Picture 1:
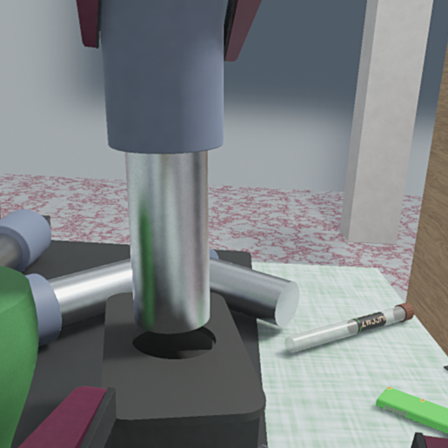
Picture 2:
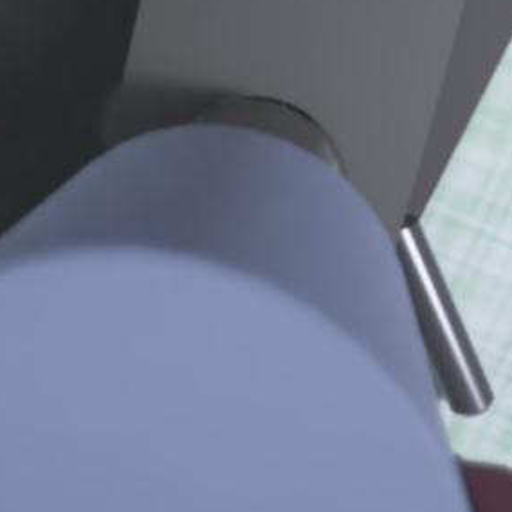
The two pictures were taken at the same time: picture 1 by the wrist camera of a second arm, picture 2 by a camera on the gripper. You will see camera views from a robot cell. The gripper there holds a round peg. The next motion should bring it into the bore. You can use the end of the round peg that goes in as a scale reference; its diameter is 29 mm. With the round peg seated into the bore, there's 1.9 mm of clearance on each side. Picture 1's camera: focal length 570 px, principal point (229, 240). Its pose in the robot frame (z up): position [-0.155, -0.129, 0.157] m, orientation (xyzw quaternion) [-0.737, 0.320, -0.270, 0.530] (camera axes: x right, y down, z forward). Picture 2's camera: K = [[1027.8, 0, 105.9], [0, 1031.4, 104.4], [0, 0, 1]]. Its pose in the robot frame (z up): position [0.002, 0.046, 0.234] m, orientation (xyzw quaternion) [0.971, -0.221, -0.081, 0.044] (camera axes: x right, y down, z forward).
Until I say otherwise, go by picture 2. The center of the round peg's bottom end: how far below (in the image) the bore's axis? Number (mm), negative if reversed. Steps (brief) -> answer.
Tip at (251, 186), bore at (252, 188)
Gap along the axis ≈ 8.7 mm
Pushed straight in, it lands at (251, 176)
Its miss has a component of 12.5 px toward the top of the picture
Scale that way ≈ 5.63 px/mm
Offset = 12.5 / 5.63 = 2.2 mm
Answer: -2.2
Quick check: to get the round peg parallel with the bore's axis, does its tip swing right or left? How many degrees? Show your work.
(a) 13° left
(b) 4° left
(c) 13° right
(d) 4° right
Tip at (251, 186)
50 mm back along its center line: (224, 270)
If it were straight, that would be at (251, 269)
The difference has a component of 27.5 px left
At about 8.45 px/mm, that's 27.5 / 8.45 = 3.3 mm
Its back end leans asin(3.3 / 50) = 4° that way, so its tip points right
Answer: b
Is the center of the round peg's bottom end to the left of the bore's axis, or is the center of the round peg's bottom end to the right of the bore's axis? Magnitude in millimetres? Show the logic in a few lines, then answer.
Tip at (251, 186), bore at (252, 188)
Gap along the axis ≈ 8.7 mm
Pushed straight in, it lands at (251, 176)
Its miss has a component of 1.5 px left
Scale that way ≈ 5.76 px/mm
Offset = 1.5 / 5.76 = 0.3 mm
Answer: Left, 0.3 mm
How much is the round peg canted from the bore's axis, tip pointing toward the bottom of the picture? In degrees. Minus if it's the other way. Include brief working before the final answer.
Tip at (251, 186)
50 mm back along its center line: (224, 270)
If it were straight, that would be at (251, 269)
The difference has a component of 1.8 px toward the bottom of the picture
At about 8.18 px/mm, that's 1.8 / 8.18 = 0.2 mm
Its back end leans asin(0.2 / 50) = 0° that way
Answer: 0
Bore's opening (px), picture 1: (174, 338)
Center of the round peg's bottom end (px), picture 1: (172, 315)
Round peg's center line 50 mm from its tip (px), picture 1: (167, 190)
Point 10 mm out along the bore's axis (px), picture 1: (174, 315)
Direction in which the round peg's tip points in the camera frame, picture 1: [0.00, 0.95, 0.32]
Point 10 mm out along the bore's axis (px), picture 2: (252, 200)
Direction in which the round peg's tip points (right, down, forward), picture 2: [0.20, -0.12, 0.97]
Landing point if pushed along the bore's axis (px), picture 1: (171, 336)
